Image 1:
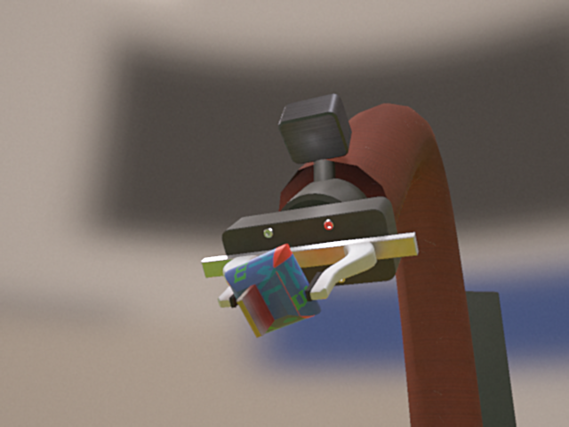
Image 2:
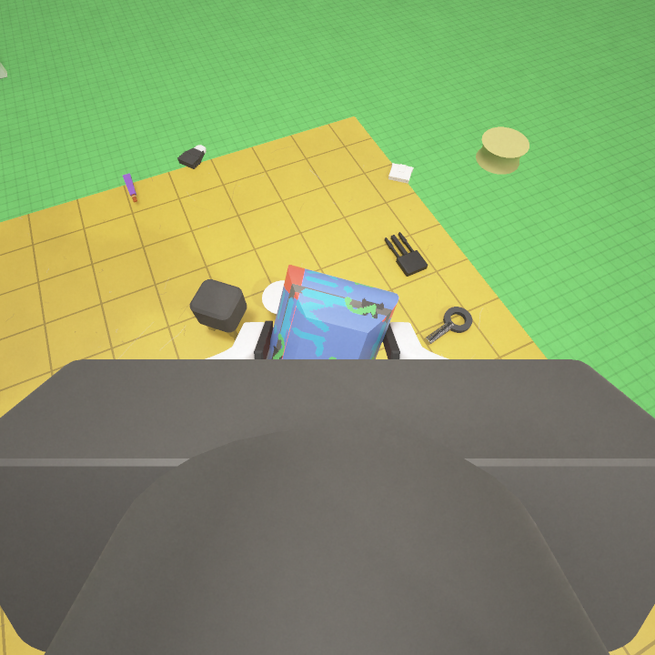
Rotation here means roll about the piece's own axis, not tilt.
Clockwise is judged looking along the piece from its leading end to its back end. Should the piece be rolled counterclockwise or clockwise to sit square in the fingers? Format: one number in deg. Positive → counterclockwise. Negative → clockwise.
-16
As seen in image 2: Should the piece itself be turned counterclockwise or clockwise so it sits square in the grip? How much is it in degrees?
Counterclockwise, 16 degrees
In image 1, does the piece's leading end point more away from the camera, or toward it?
Toward
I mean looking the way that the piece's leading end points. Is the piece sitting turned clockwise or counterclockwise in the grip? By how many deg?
Clockwise, 16 degrees
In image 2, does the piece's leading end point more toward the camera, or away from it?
Away
